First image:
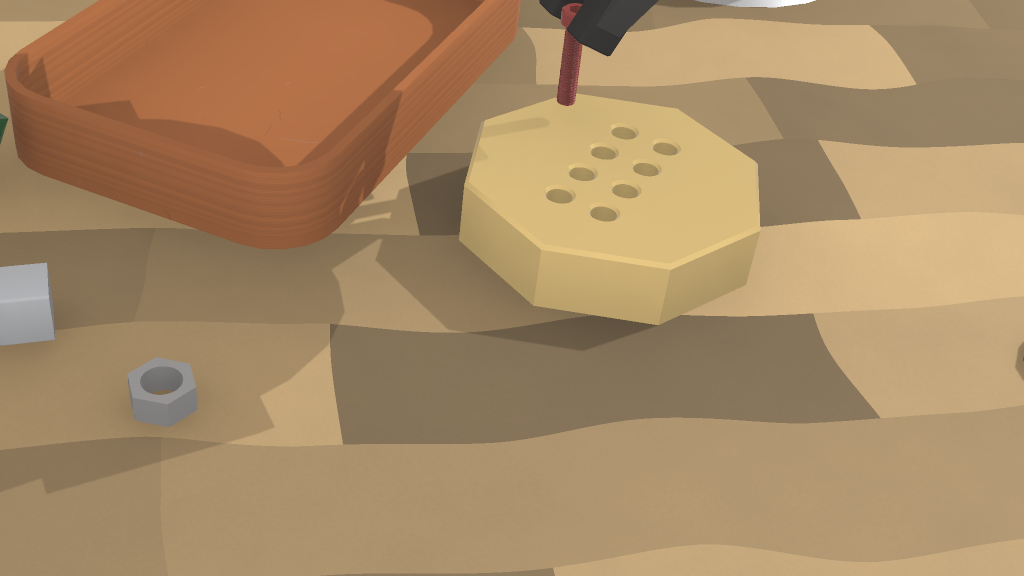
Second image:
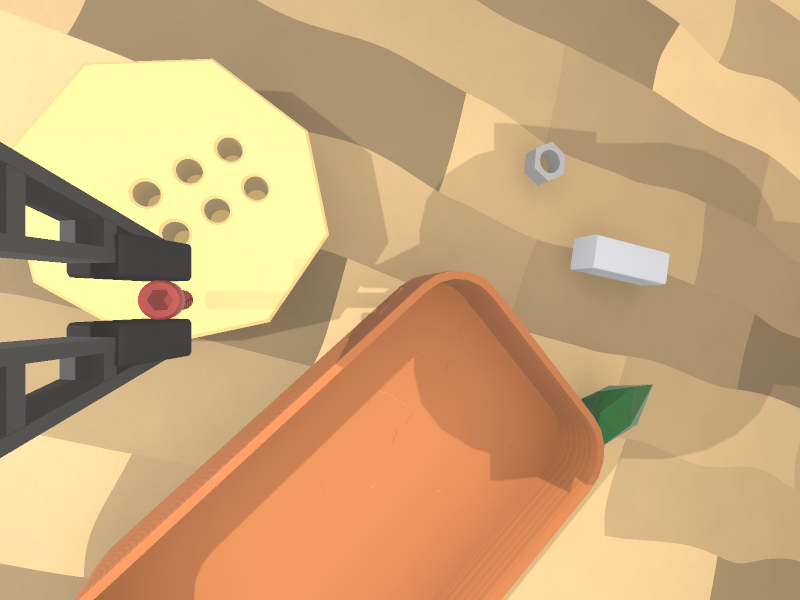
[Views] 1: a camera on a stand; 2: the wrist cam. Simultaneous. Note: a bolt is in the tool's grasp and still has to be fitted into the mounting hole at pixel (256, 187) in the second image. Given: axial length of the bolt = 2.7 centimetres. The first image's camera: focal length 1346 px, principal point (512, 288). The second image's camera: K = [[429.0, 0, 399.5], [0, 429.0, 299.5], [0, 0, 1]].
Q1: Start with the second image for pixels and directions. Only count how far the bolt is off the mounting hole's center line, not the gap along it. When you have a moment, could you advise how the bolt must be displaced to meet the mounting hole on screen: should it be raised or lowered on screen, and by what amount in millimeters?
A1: Raised, 31 mm
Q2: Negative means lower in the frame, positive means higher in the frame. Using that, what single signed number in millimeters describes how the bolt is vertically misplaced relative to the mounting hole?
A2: -31 mm
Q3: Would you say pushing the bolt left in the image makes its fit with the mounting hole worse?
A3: Yes
